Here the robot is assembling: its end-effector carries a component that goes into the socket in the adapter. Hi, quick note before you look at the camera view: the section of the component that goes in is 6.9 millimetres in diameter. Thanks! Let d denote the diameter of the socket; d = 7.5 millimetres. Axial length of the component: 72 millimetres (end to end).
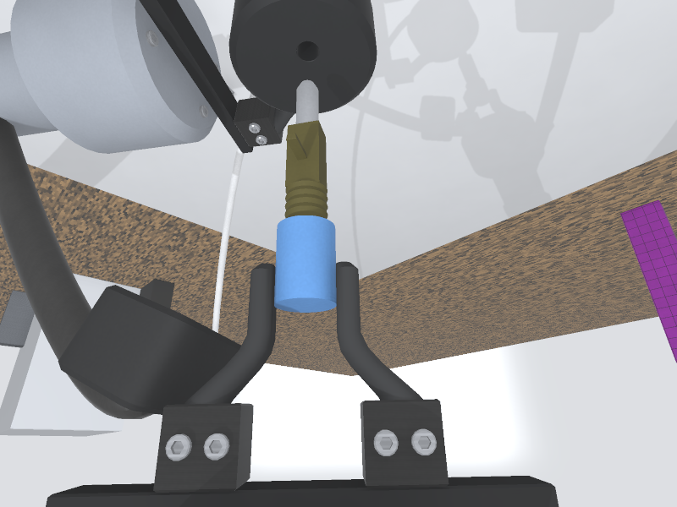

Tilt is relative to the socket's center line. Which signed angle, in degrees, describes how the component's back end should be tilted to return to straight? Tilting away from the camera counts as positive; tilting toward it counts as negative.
-6°
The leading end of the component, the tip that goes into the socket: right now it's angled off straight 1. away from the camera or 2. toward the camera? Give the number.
2
